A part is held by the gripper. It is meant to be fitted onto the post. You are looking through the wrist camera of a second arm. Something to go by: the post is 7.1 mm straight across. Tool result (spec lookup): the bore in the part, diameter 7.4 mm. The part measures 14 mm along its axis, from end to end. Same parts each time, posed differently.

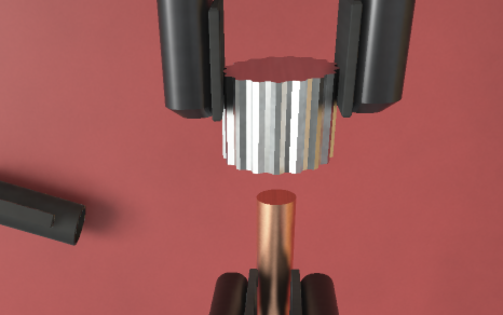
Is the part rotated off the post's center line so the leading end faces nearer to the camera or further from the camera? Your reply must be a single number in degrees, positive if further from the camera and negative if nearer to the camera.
0
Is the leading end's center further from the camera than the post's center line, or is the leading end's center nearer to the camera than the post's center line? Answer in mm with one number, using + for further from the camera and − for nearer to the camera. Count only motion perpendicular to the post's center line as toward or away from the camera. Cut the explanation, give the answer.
0.0
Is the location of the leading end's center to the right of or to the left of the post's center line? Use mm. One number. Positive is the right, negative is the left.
0.0
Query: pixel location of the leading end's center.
[277, 154]

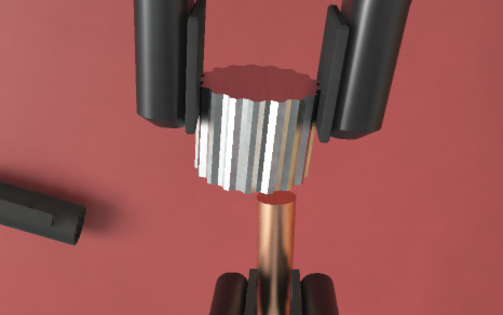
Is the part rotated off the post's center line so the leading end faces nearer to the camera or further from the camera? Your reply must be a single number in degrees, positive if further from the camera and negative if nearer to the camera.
3
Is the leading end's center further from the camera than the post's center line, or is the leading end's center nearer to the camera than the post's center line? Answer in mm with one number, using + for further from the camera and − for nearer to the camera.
-5.3
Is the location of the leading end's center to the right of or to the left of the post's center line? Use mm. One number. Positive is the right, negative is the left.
-4.4
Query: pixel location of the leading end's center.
[251, 168]

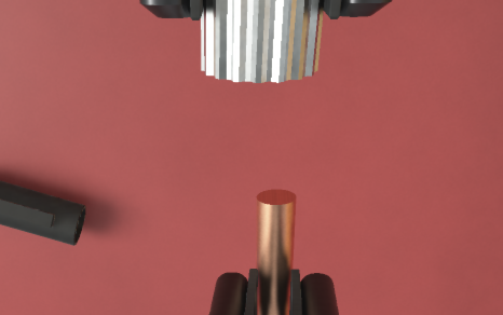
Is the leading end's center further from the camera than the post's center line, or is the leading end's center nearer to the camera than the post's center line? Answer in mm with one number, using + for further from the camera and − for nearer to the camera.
1.6
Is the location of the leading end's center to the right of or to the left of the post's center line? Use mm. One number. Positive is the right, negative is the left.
-3.3
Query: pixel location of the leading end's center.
[259, 69]

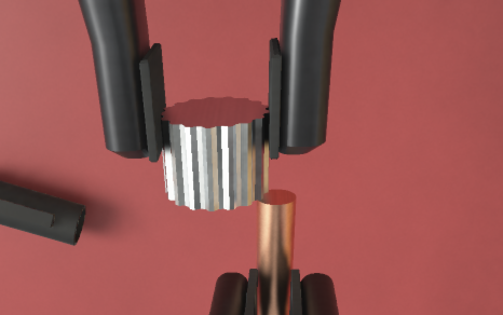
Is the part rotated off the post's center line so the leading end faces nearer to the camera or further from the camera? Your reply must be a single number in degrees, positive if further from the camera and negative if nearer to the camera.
0
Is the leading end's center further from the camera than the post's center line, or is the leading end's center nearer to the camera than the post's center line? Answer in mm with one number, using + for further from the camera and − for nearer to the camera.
1.3
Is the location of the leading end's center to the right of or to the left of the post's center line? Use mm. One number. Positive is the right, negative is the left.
-10.7
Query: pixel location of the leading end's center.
[217, 189]

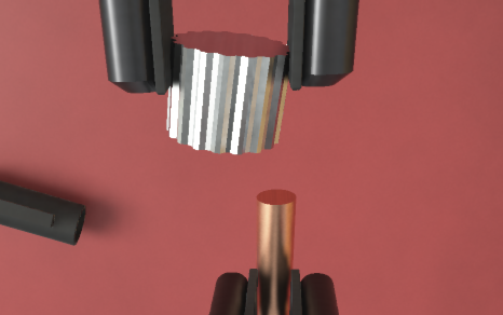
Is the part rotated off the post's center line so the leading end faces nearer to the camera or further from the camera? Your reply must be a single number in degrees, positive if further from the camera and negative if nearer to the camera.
1
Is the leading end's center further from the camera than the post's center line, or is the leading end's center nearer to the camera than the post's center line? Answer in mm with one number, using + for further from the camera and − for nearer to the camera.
-2.2
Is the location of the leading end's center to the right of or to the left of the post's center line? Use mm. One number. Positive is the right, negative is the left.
-9.3
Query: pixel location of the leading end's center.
[222, 134]

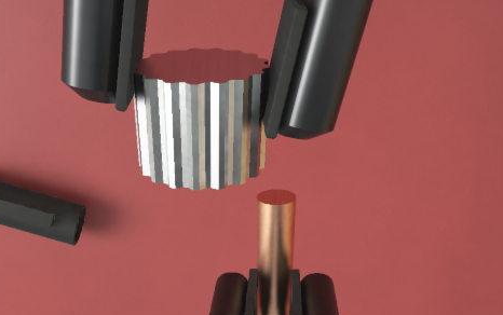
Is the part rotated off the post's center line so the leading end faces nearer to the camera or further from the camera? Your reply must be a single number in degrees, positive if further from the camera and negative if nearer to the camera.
3
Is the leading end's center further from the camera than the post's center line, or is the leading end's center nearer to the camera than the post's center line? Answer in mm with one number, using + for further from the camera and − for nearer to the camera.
-14.9
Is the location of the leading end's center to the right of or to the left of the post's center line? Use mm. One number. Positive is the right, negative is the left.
-12.1
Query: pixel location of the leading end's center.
[202, 163]

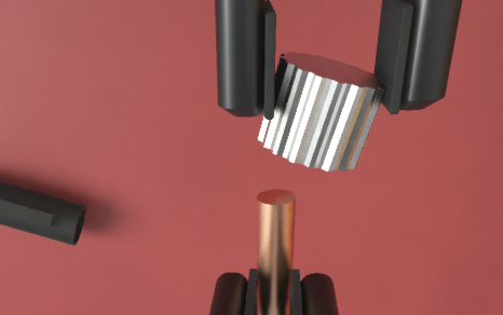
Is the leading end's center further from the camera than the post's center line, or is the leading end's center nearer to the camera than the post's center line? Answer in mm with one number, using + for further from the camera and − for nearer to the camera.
6.3
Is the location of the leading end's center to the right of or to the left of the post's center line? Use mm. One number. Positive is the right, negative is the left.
5.2
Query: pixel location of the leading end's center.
[307, 149]

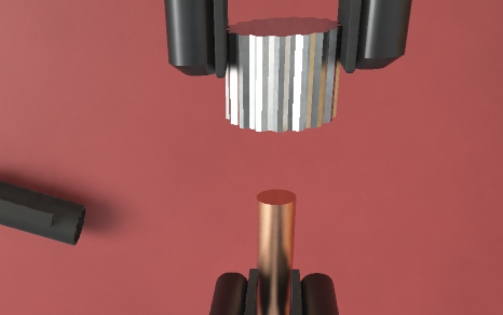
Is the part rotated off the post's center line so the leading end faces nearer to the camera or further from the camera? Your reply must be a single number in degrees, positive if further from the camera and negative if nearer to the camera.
0
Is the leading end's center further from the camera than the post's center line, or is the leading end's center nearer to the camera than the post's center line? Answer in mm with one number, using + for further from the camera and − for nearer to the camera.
4.3
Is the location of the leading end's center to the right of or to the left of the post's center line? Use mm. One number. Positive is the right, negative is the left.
0.3
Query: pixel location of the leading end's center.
[280, 115]
